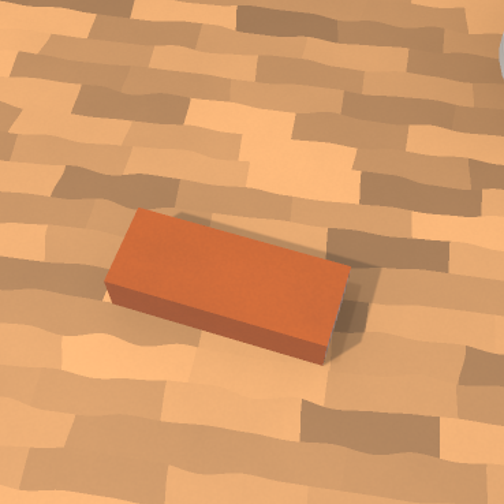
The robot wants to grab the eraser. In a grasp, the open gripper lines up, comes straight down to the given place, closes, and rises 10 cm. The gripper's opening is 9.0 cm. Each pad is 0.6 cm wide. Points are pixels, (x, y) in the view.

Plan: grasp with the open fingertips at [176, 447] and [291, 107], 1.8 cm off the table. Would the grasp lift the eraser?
No.
